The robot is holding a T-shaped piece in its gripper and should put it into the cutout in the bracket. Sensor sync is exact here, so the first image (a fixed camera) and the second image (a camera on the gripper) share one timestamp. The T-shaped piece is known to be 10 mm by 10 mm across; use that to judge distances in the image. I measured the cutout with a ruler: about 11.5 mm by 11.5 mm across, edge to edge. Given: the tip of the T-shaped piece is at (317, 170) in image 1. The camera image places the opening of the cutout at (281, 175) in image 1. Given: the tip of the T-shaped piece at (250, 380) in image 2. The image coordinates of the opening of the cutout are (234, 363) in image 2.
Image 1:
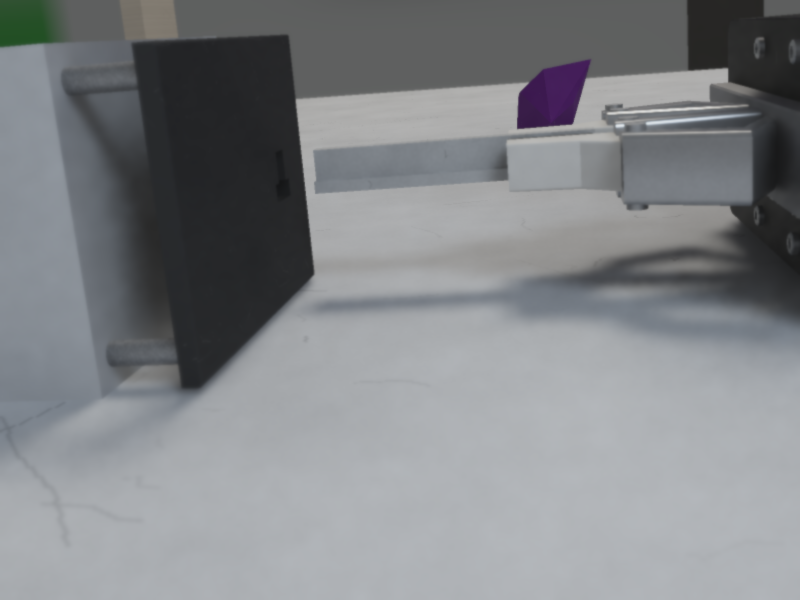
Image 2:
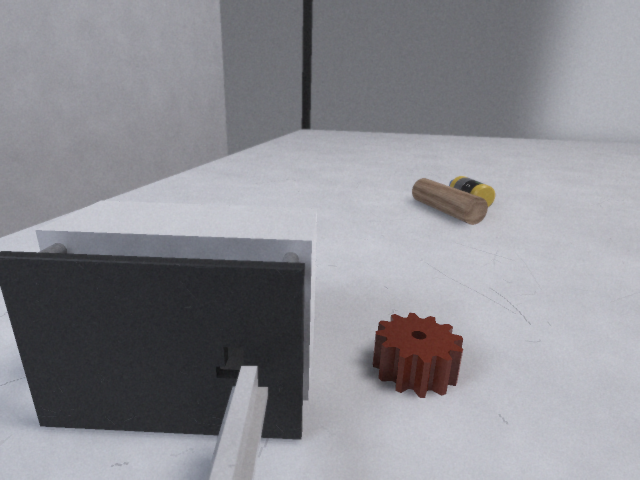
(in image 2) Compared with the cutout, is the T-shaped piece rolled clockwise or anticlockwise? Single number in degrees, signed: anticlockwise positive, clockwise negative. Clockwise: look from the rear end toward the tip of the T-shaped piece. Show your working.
Across its tip, its midline runs from (232, 380) to (267, 380)
Matched to the cutout, that would run from (232, 380) to (267, 380)
So it's rolled about 0°
Final answer: 0

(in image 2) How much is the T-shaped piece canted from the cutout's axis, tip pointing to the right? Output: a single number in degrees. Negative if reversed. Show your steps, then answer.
Tip at (250, 380)
30 mm back along its center line: (227, 476)
If it were straight, that would be at (221, 476)
The difference has a component of 5.6 px to the right
At about 4.7 px/mm, that's 5.6 / 4.7 = 1.2 mm
Its rear end leans asin(1.2 / 30) = 2° that way, so its tip points to the left
Final answer: -2

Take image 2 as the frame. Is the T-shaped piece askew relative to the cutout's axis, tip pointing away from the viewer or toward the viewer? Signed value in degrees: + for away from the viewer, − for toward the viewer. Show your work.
Tip at (250, 380)
30 mm back along its center line: (227, 476)
If it were straight, that would be at (221, 476)
The difference has a component of 1.4 px toward the viewer
At about 3.38 px/mm, that's 1.4 / 3.38 = 0.4 mm
Its rear end leans asin(0.4 / 30) = 1° that way, so its tip points away from the viewer
Final answer: +1
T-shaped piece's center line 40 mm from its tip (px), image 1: (482, 157)
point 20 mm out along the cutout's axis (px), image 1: (364, 169)
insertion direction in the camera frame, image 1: [-0.98, 0.04, 0.17]
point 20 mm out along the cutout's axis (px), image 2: (215, 413)
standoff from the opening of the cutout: 7.1 mm
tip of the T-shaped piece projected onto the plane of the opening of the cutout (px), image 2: (254, 364)
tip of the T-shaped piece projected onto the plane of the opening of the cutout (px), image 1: (288, 171)

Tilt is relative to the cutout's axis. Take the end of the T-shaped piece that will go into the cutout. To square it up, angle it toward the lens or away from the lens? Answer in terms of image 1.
Away from the lens
